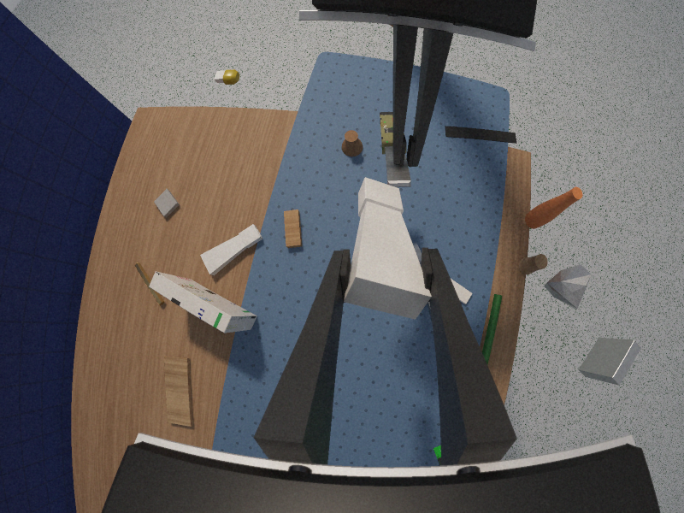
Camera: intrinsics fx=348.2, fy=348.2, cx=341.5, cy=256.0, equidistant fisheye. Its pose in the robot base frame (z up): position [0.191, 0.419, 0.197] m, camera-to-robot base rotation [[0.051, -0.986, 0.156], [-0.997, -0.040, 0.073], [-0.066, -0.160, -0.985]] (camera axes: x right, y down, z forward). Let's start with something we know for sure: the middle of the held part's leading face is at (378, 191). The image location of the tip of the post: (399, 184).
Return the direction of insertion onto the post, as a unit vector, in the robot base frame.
[0.74, 0.00, -0.68]
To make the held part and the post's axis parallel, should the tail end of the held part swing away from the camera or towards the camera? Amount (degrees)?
1° towards
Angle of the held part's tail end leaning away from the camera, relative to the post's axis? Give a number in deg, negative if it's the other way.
1
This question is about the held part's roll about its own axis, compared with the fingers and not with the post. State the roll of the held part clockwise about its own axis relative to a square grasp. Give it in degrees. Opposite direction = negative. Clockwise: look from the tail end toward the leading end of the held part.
23
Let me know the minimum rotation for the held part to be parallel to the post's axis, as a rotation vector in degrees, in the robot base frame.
[-1, 1, -2]
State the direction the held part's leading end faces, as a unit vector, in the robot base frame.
[0.75, 0.04, -0.66]
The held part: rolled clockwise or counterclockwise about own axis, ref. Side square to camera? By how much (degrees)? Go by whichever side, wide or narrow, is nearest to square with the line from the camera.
26° clockwise
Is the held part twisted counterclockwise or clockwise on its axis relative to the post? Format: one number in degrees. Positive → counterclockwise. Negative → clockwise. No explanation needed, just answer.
-23
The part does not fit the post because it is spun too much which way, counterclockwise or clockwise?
clockwise
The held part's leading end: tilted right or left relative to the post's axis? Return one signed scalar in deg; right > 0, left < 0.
-2
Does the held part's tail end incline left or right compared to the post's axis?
right
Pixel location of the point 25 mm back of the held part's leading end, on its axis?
(381, 215)
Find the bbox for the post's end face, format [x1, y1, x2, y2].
[389, 182, 409, 186]
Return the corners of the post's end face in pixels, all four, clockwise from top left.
(389, 183), (409, 182), (409, 186), (389, 186)
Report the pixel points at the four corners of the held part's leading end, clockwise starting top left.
(364, 176), (399, 188), (391, 204), (357, 194)
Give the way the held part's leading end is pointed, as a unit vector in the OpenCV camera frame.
[0.04, -0.64, 0.77]
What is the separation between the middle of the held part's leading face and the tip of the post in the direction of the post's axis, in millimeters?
9
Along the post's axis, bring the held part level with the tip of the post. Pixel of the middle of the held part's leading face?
(378, 183)
